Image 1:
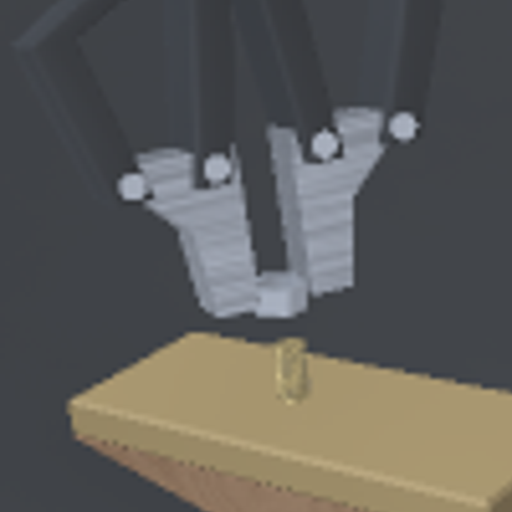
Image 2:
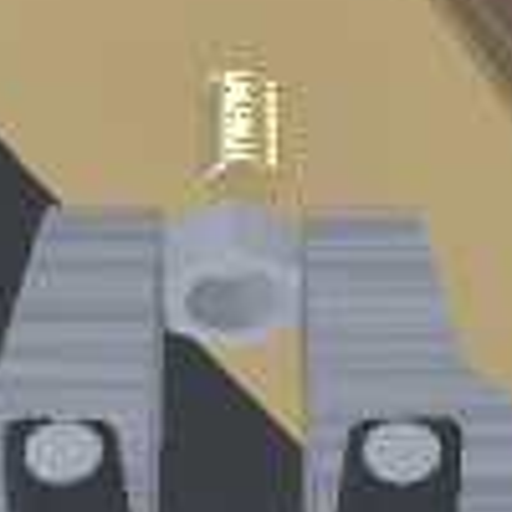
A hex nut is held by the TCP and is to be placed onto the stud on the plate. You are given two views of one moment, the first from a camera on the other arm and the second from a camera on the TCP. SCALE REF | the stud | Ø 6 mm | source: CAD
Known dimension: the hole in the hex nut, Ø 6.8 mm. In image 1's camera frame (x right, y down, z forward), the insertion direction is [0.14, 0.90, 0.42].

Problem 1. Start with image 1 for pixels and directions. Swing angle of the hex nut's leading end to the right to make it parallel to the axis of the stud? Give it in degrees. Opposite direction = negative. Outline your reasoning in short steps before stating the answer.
Leading end at (277, 308)
10 mm back along its center line: (275, 256)
If it were straight, that would be at (271, 257)
The difference has a component of 3.9 px to the right
At about 5.56 px/mm, that's 3.9 / 5.56 = 0.7 mm
Its tail end leans asin(0.7 / 10) = 4° that way, so its leading end points to the left
So: 4
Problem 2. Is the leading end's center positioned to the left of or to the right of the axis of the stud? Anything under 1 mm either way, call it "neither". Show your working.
Leading end at (277, 308), stud at (289, 344)
Gap along the axis ≈ 7.0 mm
Pushed straight on, it lands at (281, 343)
Its miss has a component of 7.2 px to the left
Scale that way ≈ 5.44 px/mm
Offset = 7.2 / 5.44 = 1.3 mm
So: left
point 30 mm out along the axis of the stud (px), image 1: (271, 188)
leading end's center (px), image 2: (228, 247)
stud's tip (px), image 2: (242, 187)
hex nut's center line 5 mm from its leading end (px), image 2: (233, 299)
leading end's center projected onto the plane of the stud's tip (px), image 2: (228, 177)
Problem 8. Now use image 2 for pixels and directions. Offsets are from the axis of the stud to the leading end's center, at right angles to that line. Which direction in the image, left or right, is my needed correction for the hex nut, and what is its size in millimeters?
Right, 1.0 mm
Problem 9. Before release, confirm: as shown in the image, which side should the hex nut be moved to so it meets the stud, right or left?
Right
